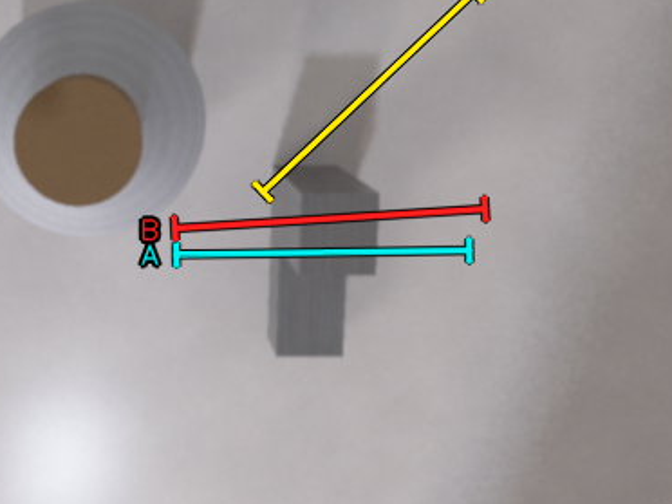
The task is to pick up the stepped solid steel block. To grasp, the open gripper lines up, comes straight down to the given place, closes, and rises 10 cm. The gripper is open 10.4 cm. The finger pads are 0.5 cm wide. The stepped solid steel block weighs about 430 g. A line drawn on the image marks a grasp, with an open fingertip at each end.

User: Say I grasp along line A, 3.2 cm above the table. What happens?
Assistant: It's held firmly, and lifts cleanly.
